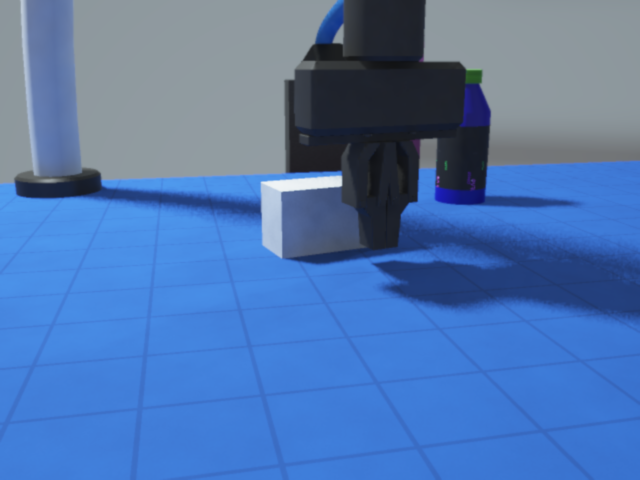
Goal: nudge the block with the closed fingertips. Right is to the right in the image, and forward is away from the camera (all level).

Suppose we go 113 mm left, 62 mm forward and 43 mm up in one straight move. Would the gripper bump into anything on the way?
Yes
